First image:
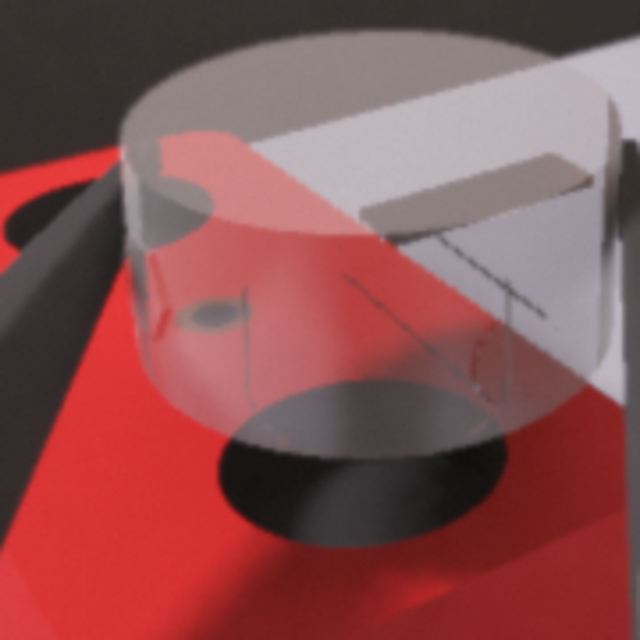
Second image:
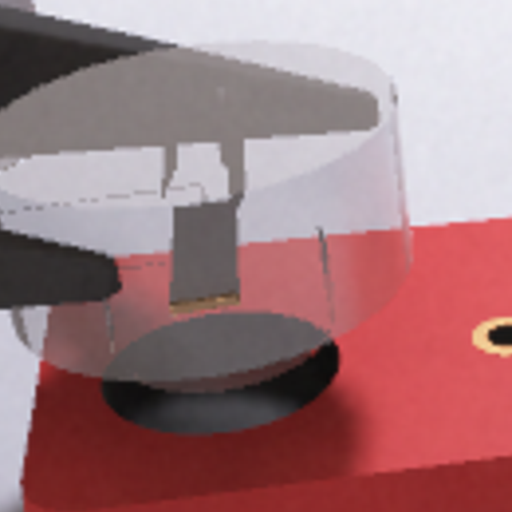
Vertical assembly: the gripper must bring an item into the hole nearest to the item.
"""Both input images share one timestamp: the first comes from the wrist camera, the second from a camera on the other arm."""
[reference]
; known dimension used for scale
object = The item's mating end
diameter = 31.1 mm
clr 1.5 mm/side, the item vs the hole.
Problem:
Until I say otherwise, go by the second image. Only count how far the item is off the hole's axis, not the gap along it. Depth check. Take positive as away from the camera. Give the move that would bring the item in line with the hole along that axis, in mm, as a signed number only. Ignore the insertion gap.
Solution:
+3.3

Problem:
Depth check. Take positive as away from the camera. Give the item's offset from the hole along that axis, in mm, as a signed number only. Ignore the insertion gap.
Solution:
-3.3

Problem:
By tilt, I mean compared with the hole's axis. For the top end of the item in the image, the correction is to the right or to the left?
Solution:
right

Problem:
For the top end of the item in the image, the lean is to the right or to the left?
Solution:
left

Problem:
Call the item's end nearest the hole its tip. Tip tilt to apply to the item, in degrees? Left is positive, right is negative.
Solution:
+3°

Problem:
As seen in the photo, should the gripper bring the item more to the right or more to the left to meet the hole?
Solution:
It should bring it more to the left.

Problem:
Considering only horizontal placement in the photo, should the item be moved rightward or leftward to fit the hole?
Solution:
It should be moved leftward.

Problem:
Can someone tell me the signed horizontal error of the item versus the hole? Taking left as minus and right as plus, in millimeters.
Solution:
+1.1 mm
